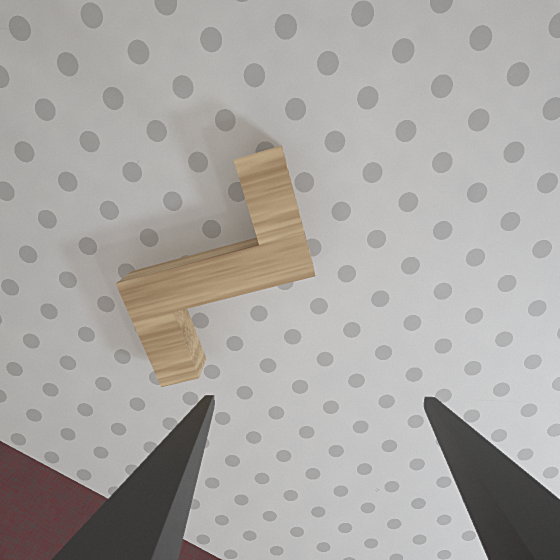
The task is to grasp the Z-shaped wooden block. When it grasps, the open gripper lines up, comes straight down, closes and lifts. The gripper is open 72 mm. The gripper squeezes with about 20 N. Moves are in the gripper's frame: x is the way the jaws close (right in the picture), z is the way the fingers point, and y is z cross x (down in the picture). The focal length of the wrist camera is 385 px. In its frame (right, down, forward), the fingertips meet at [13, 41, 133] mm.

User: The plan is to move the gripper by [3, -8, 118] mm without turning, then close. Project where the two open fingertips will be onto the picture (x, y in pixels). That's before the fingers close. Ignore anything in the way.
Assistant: [252, 272] and [368, 272]

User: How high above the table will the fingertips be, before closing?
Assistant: 4 mm

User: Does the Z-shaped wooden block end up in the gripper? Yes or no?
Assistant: No

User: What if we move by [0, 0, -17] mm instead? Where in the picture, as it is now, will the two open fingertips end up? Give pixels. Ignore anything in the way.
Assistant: [204, 433] and [442, 435]

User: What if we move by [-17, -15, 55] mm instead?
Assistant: [198, 298] and [351, 299]
